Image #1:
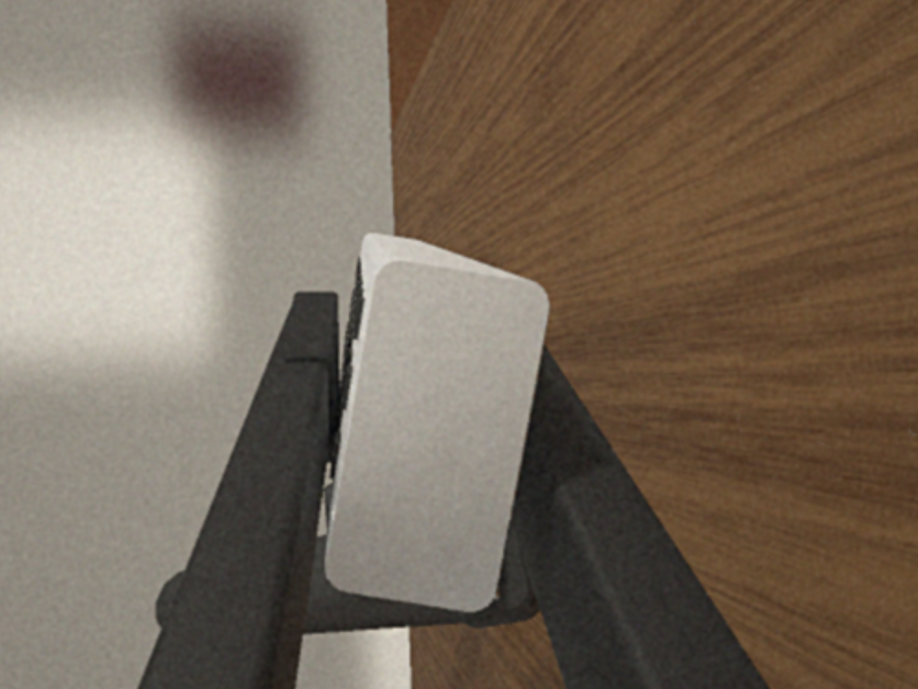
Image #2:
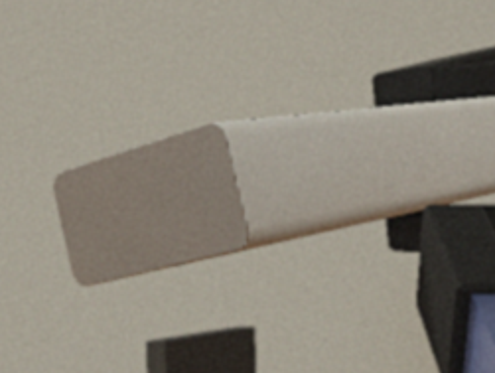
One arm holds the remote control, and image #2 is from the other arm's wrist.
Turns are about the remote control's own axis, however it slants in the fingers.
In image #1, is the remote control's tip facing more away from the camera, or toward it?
Away
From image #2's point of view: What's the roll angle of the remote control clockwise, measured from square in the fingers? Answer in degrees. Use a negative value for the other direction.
-10
